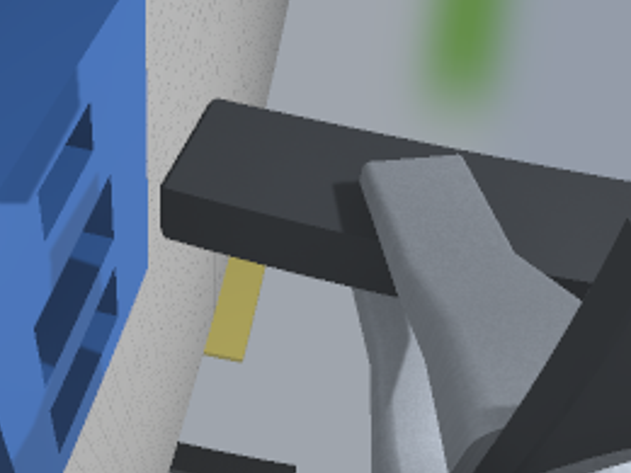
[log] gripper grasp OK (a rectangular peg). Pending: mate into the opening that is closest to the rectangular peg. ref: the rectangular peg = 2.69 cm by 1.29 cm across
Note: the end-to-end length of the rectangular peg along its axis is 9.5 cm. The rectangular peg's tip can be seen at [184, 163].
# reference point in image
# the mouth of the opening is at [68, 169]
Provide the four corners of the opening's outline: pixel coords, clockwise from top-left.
[90, 100], [93, 150], [44, 242], [37, 192]
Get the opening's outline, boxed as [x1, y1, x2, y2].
[37, 100, 93, 242]
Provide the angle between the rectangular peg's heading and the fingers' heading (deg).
65
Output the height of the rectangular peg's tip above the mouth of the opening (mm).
23
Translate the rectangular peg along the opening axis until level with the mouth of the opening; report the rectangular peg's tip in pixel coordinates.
[70, 141]
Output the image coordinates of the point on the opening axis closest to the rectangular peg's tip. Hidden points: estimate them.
[181, 192]
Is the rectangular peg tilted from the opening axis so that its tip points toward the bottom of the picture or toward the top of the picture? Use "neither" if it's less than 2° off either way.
Up
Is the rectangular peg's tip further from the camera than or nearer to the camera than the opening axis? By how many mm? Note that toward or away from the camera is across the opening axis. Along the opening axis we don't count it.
2 mm nearer
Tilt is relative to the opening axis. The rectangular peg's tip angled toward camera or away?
away
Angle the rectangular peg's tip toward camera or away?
toward
